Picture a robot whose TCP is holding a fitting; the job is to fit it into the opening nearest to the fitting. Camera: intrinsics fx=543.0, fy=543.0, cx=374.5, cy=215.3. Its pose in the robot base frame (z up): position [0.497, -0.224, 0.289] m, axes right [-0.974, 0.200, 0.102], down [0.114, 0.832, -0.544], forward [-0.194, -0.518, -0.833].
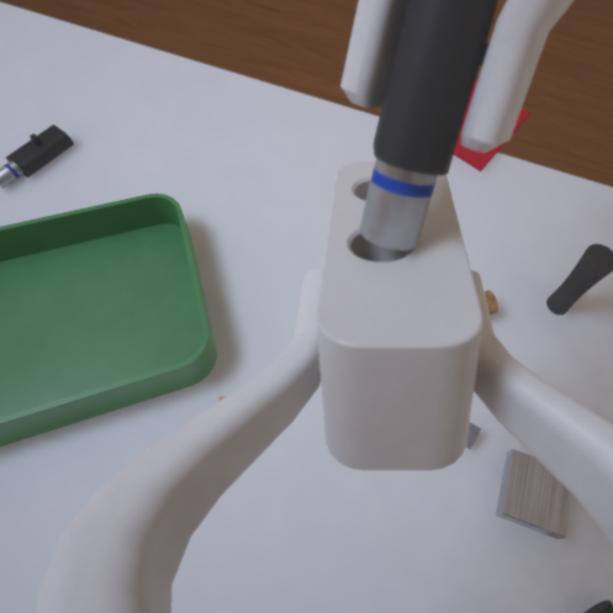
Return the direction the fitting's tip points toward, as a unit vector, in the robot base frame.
[0.26, 0.54, -0.80]

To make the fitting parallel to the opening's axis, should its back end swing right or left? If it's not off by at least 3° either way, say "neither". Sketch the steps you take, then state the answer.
Tip at (388,237)
30 mm back along its center line: (435,57)
If it were straight, that would be at (391,58)
The difference has a component of 45.8 px right
At about 6.86 px/mm, that's 45.8 / 6.86 = 6.7 mm
Its back end leans asin(6.7 / 30) = 13° that way, so its tip points left
=> Left

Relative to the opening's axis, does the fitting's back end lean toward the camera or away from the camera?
Away

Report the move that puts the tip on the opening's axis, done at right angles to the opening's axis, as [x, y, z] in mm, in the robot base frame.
[0.9, -1.2, -0.6]
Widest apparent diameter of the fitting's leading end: 58 px
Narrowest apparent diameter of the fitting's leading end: 21 px
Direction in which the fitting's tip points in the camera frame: [-0.23, 0.91, 0.34]
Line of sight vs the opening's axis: 57°
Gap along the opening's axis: 1.8 mm
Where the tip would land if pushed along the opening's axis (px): (388,245)
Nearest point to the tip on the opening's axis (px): (381,233)
